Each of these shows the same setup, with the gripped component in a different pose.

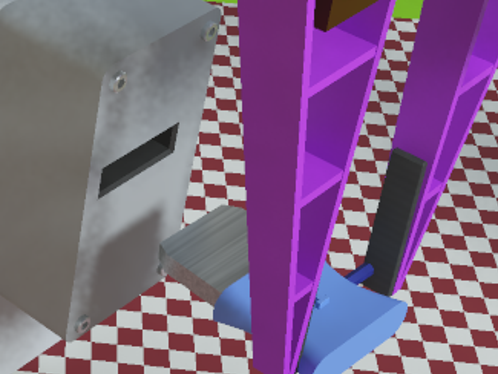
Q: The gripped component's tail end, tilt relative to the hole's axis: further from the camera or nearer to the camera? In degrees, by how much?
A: 4° nearer

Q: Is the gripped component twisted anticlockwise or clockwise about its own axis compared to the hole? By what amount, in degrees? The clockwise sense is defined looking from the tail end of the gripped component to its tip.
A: 4° anticlockwise

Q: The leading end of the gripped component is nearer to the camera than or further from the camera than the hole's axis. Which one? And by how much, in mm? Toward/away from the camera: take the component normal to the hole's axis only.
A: 7.5 mm further
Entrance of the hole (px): [139, 160]

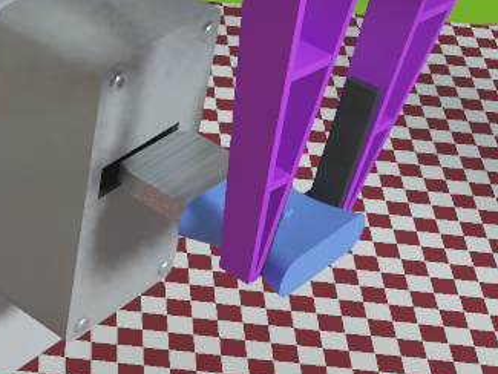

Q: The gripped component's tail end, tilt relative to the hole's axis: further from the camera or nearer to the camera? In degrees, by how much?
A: 0°

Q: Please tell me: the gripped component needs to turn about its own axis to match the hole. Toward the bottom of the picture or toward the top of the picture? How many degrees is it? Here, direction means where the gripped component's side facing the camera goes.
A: 2° down

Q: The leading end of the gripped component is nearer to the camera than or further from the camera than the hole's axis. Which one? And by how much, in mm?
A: 2.1 mm nearer
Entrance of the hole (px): [139, 160]

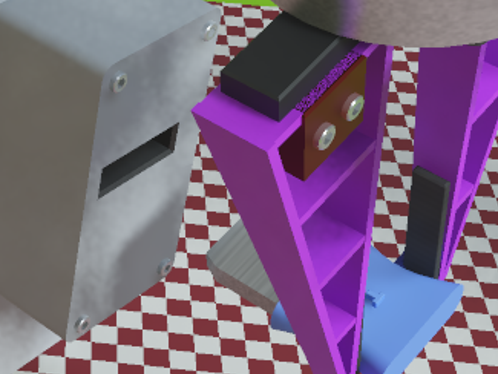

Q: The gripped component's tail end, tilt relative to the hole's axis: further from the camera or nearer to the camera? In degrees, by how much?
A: 0°

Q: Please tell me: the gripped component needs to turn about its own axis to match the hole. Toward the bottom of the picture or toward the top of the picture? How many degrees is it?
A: 16° up

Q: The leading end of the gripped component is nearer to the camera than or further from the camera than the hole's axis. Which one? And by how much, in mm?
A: 10.1 mm further
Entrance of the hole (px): [139, 160]

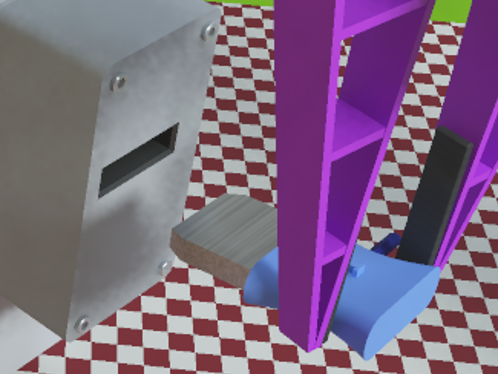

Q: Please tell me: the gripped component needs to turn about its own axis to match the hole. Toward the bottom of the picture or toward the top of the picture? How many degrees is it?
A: 5° down

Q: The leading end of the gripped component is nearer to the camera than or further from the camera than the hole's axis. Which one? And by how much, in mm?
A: 14.2 mm nearer
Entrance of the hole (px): [139, 160]

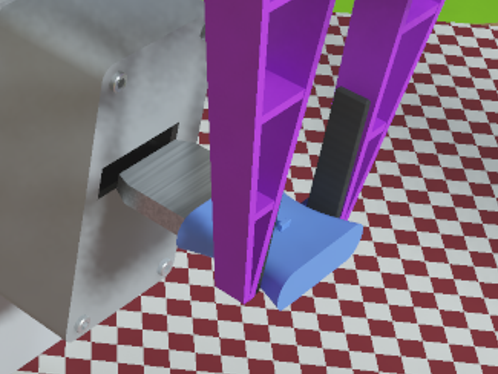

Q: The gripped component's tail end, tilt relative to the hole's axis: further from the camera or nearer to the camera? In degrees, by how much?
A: 0°

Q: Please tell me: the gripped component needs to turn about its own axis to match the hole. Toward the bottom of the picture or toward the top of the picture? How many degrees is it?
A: 0°

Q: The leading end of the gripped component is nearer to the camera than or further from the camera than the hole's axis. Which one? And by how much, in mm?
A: 0.0 mm
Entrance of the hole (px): [139, 160]

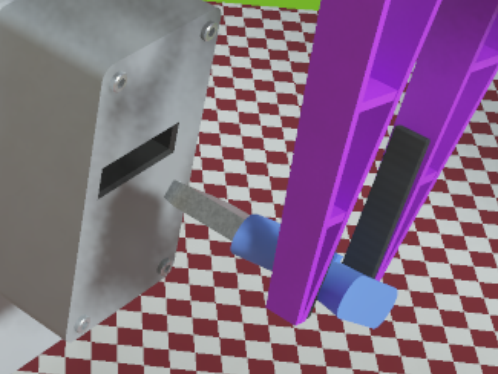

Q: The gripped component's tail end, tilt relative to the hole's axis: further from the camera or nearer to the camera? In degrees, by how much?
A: 0°

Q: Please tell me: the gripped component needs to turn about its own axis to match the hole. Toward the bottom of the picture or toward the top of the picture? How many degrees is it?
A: 37° down

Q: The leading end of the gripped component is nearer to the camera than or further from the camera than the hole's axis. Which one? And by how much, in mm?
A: 1.2 mm further
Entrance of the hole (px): [139, 160]

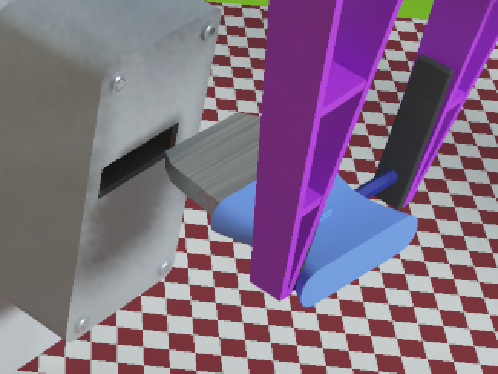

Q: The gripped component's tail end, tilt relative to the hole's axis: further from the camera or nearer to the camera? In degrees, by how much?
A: 9° nearer

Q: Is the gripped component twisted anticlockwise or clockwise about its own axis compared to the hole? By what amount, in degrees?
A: 10° anticlockwise

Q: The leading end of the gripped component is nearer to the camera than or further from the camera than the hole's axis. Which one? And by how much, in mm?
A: 7.9 mm nearer
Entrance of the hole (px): [139, 160]

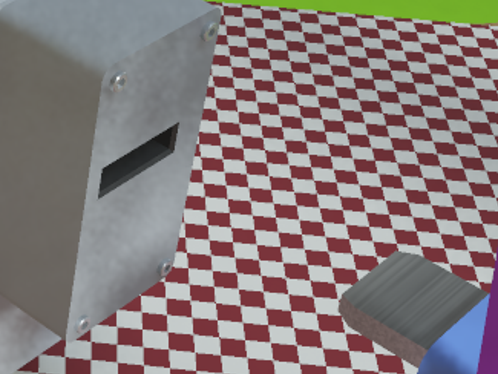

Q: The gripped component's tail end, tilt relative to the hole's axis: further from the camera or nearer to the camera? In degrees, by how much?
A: 0°

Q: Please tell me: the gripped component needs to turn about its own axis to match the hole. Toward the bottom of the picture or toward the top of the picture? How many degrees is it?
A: 0°
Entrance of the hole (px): [139, 160]
